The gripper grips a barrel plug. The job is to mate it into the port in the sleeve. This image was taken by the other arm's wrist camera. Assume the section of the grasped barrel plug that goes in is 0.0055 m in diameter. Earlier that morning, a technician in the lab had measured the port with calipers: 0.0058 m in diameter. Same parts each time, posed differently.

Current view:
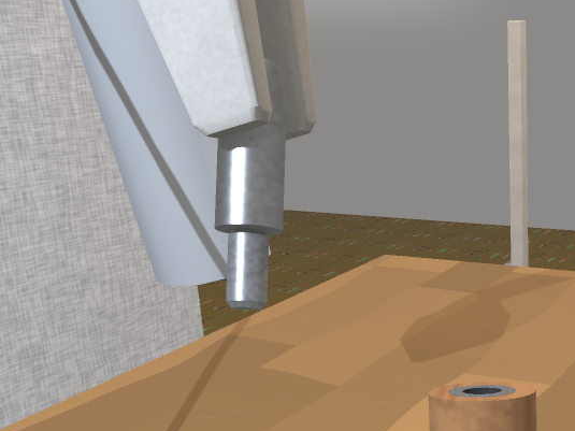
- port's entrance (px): [482, 391]
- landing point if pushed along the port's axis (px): [251, 401]
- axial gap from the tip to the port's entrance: 13.2 mm

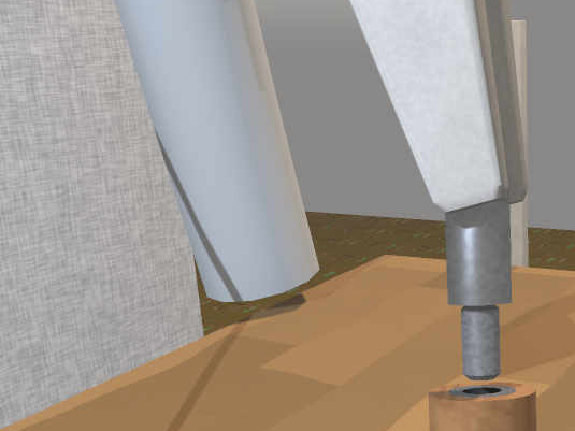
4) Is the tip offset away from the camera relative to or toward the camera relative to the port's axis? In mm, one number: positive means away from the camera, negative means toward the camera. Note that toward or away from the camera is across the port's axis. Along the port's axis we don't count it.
0.0
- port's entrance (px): [482, 391]
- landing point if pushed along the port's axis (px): [482, 391]
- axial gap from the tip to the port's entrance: 1.8 mm

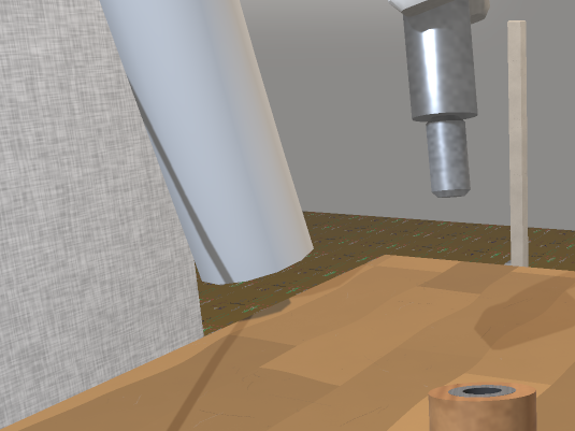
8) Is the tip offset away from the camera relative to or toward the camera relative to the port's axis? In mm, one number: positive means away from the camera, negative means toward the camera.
-1.2
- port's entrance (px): [482, 391]
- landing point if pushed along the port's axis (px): [457, 393]
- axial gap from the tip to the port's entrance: 28.0 mm

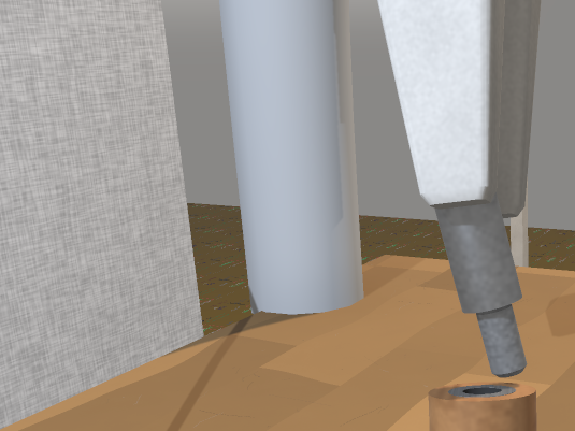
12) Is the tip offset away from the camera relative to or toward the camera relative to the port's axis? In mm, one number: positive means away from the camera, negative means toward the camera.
5.0
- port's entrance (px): [482, 391]
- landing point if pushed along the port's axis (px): [510, 384]
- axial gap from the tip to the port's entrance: 1.7 mm

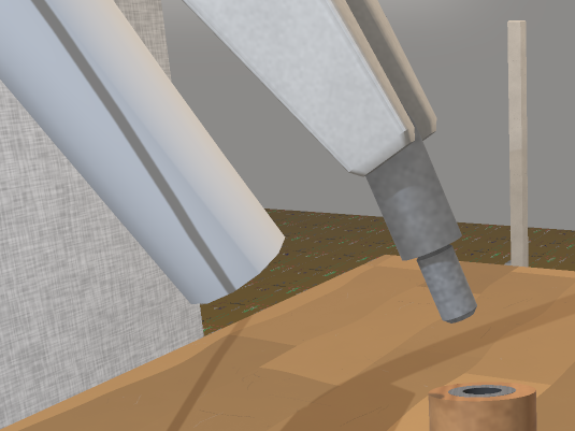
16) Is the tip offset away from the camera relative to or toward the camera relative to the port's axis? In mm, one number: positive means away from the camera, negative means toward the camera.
0.5
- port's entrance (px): [482, 391]
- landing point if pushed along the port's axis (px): [464, 391]
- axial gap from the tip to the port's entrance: 10.8 mm

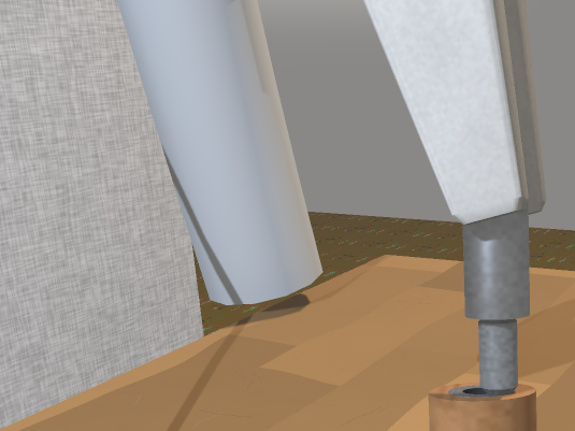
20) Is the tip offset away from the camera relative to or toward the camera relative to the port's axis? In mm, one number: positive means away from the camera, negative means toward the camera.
-1.9
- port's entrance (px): [482, 391]
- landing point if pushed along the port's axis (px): [499, 392]
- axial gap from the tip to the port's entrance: 0.2 mm

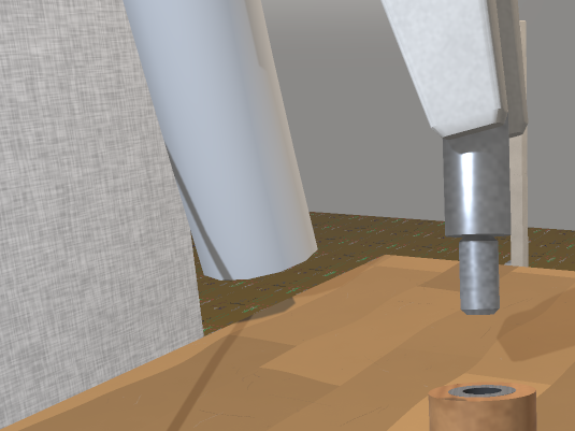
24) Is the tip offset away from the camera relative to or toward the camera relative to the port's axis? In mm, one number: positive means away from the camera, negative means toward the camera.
-3.7
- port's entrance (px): [482, 391]
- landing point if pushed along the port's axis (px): [482, 395]
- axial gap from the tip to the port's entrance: 11.5 mm
